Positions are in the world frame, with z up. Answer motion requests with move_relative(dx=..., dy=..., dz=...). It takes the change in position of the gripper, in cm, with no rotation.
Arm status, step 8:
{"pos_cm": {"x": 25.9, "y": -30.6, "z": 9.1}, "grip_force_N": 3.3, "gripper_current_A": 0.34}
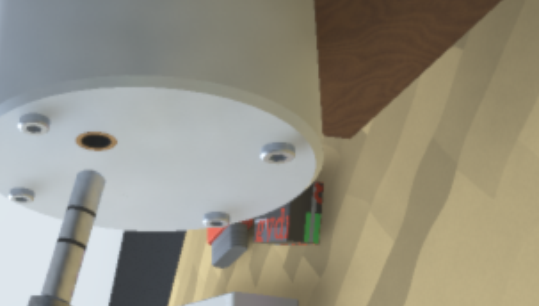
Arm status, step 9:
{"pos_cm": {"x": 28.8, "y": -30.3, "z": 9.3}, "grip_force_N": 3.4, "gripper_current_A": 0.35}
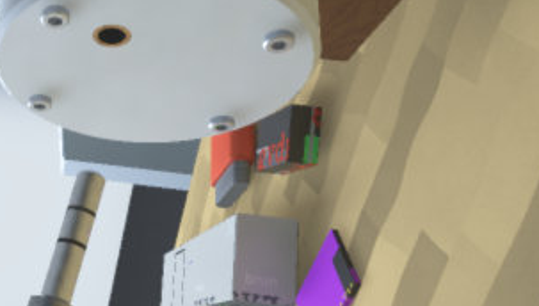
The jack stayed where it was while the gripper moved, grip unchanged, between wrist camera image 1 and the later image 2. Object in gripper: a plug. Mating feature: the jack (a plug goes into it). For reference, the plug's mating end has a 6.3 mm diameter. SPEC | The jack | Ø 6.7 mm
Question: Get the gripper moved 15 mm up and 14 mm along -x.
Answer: move_relative(dx=-1.4, dy=0.0, dz=1.5)
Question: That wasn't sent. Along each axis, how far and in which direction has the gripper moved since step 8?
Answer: {"x": 2.9, "y": 0.3, "z": 0.2}
